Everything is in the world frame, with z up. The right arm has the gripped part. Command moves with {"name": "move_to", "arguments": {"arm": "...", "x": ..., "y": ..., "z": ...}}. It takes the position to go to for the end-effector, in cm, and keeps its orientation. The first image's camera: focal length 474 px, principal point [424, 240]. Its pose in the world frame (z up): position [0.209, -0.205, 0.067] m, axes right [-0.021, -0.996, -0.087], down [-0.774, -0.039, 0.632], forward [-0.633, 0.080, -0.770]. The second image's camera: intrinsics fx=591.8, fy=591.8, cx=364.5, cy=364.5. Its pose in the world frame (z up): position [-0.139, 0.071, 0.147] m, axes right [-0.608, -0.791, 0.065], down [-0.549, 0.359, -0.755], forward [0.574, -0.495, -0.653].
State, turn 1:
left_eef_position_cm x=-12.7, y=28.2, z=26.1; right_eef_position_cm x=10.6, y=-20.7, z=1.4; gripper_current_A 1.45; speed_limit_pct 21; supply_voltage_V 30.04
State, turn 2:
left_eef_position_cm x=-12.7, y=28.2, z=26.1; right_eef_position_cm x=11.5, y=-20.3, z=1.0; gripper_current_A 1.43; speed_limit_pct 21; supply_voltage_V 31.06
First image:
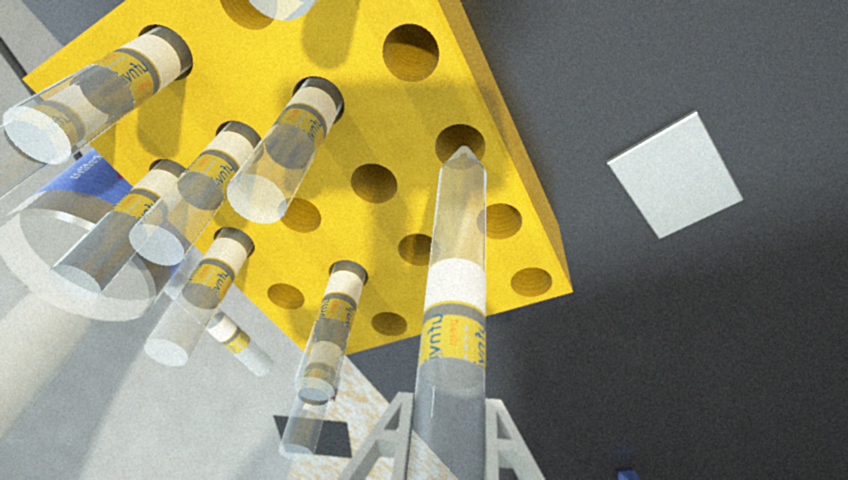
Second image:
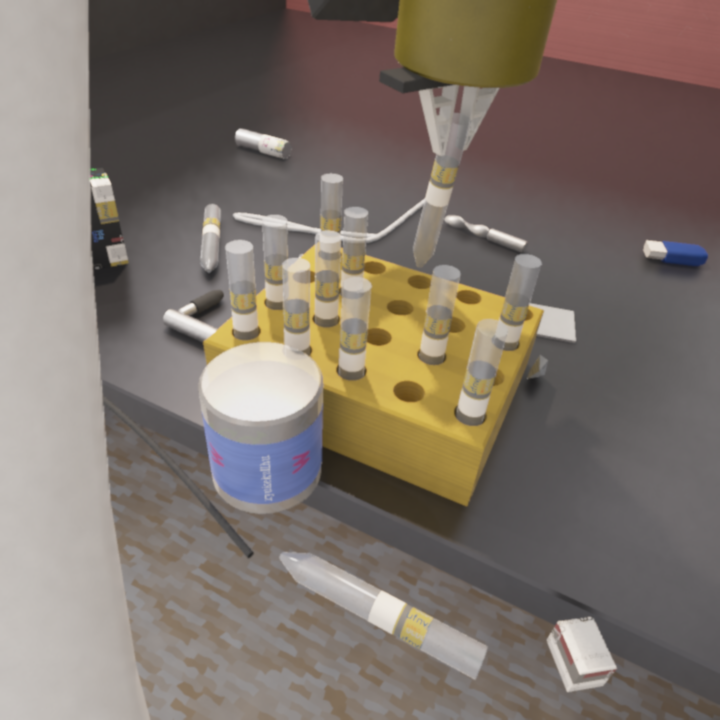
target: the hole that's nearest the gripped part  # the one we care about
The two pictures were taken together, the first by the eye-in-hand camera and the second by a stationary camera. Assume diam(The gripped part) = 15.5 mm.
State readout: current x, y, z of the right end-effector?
x=11.5, y=-20.3, z=1.0

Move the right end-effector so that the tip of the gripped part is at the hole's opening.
{"name": "move_to", "arguments": {"arm": "right", "x": 11.0, "y": -20.1, "z": -0.1}}
